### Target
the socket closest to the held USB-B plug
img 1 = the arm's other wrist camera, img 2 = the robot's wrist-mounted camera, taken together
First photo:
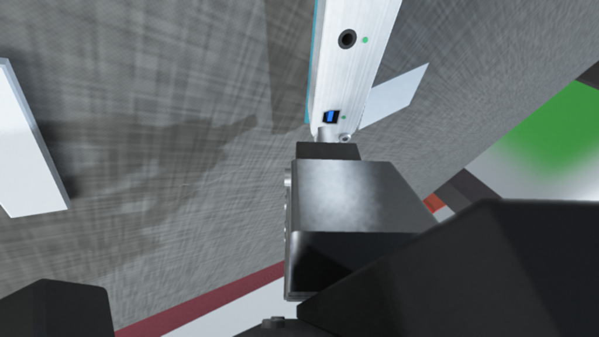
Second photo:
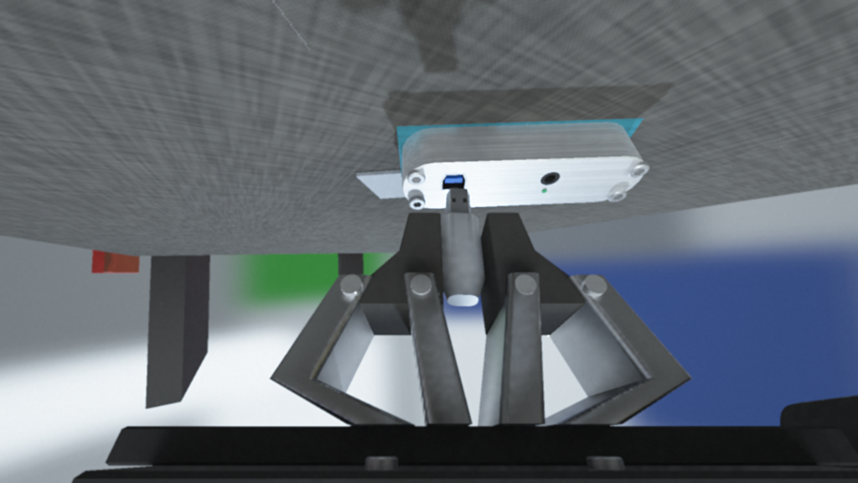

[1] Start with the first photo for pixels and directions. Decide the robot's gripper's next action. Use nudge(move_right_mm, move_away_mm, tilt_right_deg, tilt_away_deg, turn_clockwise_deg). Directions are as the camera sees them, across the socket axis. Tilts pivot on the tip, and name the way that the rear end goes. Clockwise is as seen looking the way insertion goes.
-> nudge(4.3, 1.4, 6, -2, 0)
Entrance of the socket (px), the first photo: [330, 117]
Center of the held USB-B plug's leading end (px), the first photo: [324, 131]
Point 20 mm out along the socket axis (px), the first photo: [337, 146]
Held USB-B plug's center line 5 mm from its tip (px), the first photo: [324, 139]
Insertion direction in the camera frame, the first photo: [-0.05, -0.80, 0.60]
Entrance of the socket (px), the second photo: [453, 182]
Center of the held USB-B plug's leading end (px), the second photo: [457, 195]
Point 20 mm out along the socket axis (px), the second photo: [459, 226]
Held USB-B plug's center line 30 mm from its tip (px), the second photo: [461, 271]
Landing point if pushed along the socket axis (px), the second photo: [454, 173]
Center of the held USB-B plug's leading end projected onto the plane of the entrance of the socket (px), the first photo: [321, 117]
